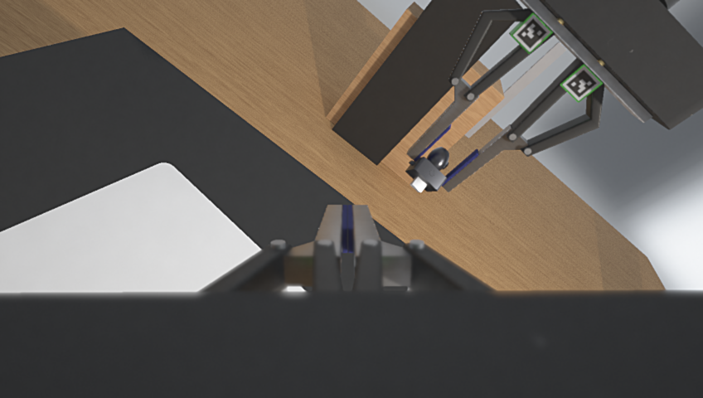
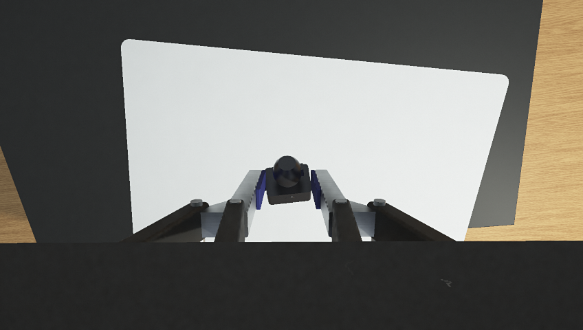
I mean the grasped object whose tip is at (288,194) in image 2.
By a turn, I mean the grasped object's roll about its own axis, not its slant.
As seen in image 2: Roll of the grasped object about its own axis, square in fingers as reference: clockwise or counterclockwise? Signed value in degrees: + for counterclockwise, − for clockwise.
6.0
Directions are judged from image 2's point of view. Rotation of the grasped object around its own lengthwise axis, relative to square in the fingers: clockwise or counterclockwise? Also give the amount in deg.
6.0° counterclockwise
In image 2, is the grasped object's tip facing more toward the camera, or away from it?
away
